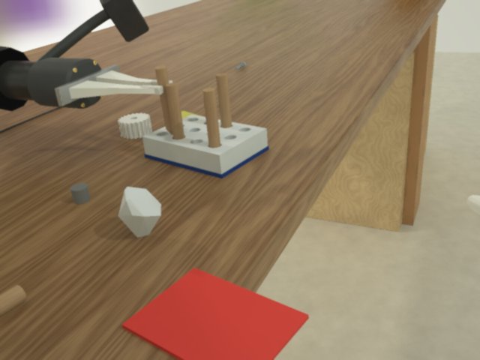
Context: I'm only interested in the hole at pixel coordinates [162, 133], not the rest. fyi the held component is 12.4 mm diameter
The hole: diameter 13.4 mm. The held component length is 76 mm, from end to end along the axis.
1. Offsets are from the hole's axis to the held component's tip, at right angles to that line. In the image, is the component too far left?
No
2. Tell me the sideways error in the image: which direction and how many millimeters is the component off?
Right, 10.8 mm
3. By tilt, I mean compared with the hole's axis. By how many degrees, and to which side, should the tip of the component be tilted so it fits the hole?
2° to the left
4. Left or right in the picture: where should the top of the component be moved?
Right
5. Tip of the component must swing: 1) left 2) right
1
